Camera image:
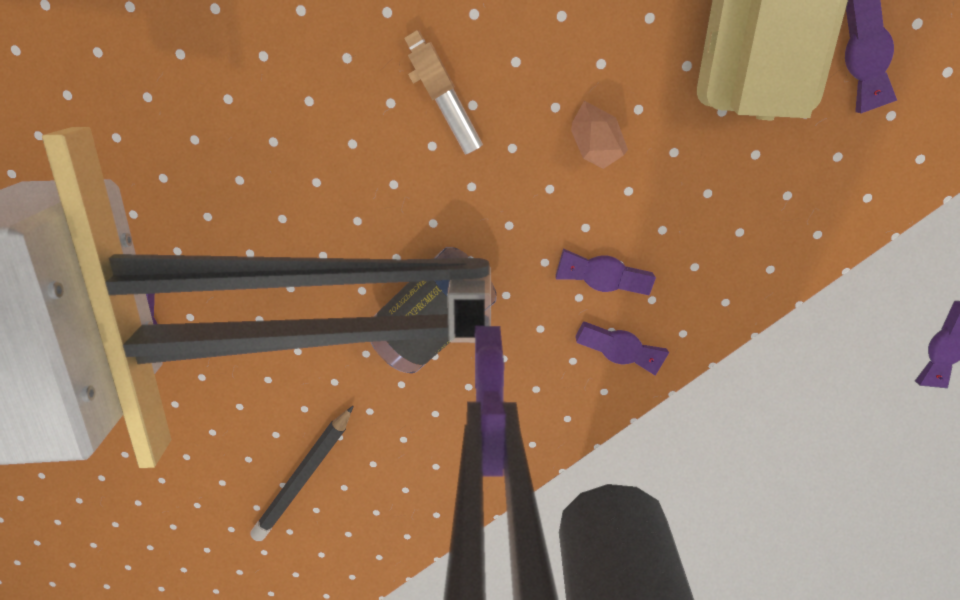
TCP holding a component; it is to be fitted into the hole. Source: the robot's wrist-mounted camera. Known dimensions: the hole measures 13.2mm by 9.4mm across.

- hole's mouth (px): (469, 318)
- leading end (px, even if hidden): (487, 341)
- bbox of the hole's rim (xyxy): [453, 299, 484, 337]
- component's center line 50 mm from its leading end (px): (492, 435)
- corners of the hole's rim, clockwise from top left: (453, 299), (484, 299), (484, 337), (454, 337)
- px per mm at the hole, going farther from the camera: 2.9
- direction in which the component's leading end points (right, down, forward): [-0.01, -0.38, 0.92]
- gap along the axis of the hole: 1.0 mm
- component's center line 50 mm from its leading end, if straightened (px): (486, 439)
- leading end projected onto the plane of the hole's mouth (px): (487, 340)

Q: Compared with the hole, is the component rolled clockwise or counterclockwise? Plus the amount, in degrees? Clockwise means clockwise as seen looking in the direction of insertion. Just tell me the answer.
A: clockwise, 1°

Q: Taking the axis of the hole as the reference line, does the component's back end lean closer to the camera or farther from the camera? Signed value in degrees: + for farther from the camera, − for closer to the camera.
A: -1

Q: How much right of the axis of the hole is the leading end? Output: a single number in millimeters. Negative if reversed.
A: 6.0

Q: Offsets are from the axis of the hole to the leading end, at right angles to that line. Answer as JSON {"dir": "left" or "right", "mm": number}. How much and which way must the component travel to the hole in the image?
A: {"dir": "left", "mm": 6.0}

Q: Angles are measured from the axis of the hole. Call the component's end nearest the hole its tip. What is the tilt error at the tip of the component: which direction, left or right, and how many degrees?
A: Left, 2°

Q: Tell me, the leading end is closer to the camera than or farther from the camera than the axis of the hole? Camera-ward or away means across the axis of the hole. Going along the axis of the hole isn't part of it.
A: farther
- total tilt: 2°
